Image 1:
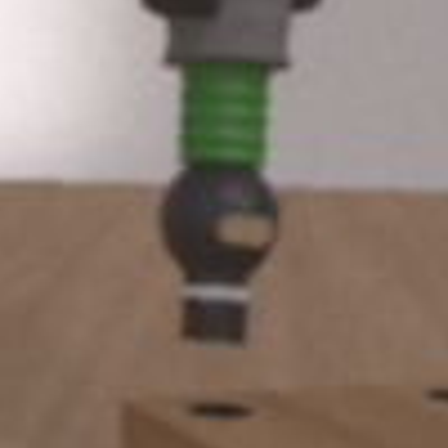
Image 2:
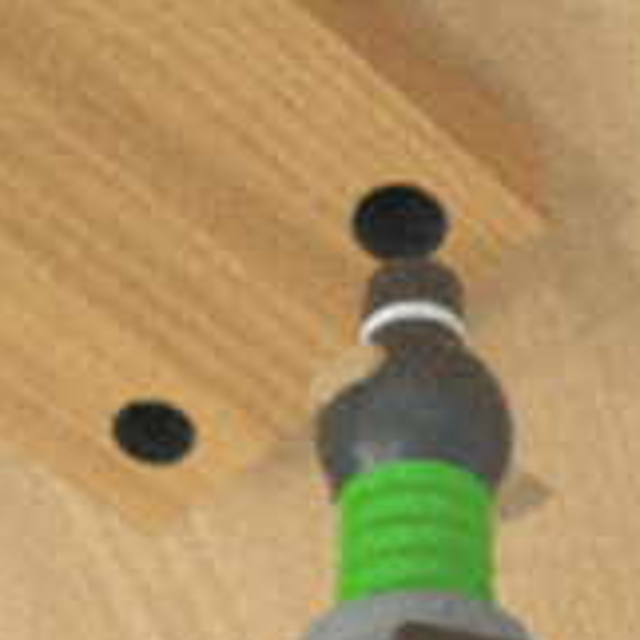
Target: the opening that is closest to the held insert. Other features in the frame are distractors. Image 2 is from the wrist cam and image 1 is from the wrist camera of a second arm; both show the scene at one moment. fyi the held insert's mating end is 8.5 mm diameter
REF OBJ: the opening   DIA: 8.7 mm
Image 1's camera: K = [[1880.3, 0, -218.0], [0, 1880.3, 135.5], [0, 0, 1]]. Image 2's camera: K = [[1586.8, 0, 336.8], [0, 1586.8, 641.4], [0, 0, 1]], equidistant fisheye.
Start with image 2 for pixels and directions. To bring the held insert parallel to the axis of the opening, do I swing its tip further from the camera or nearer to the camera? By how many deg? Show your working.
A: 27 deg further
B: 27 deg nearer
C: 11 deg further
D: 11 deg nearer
Tip at (413, 290)
30 mm back along its center line: (415, 582)
If it were straight, that would be at (401, 530)
The difference has a component of 56.7 px further from the camera
At about 10.06 px/mm, that's 56.7 / 10.06 = 5.6 mm
Its tail end leans asin(5.6 / 30) = 11° that way, so its tip points nearer to the camera
Final answer: C
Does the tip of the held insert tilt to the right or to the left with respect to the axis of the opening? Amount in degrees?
left, 2 deg
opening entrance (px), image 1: (219, 410)
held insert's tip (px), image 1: (213, 342)
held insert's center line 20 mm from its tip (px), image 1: (220, 189)
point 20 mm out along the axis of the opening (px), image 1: (222, 257)
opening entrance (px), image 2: (399, 224)
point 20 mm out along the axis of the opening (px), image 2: (390, 358)
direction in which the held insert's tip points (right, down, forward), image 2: [0.02, -0.85, 0.53]
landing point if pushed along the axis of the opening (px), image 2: (415, 237)
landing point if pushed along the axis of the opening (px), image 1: (212, 407)
